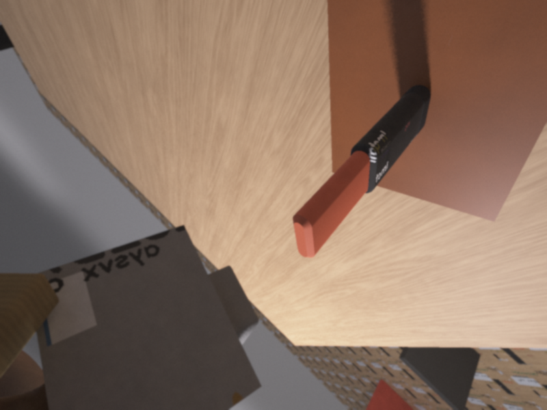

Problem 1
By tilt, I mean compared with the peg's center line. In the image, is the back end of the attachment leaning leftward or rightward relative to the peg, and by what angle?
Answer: Leftward, 21°
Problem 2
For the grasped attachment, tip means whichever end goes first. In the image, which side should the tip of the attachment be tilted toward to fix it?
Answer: Left
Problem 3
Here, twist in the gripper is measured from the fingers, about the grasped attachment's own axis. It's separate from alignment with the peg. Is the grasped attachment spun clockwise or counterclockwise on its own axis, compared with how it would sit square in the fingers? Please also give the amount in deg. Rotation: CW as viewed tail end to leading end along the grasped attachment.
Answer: 23° clockwise
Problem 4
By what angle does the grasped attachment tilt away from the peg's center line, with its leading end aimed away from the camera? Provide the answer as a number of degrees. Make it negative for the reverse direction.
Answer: 5
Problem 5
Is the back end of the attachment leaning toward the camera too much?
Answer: Yes
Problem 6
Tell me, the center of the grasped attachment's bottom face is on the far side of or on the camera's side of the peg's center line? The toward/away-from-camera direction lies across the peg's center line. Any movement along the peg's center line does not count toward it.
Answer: Camera's side
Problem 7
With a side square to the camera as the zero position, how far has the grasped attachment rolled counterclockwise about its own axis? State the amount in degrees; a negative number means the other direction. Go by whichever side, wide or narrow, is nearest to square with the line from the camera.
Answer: 11
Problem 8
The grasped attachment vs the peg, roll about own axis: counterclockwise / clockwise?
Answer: Clockwise
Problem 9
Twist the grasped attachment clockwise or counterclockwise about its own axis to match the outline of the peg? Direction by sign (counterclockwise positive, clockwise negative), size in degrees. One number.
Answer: 23
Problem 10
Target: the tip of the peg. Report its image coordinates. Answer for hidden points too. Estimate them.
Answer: (300, 240)
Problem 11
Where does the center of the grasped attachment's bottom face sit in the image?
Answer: (236, 309)
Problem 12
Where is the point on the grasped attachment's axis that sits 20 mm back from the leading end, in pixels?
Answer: (167, 345)
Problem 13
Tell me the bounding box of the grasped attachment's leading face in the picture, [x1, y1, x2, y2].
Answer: [219, 263, 260, 346]
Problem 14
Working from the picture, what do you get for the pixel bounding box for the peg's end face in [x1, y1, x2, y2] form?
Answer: [294, 222, 307, 256]
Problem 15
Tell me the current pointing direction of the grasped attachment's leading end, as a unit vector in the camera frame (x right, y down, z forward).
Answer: [0.83, -0.29, 0.48]
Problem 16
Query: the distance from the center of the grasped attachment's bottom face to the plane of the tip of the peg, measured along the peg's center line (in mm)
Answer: 34
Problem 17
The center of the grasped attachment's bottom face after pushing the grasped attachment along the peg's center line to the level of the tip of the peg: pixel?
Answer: (301, 235)
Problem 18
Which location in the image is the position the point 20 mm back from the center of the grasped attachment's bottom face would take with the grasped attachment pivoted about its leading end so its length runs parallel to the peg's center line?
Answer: (182, 369)
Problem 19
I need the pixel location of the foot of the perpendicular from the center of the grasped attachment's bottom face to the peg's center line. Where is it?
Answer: (237, 313)
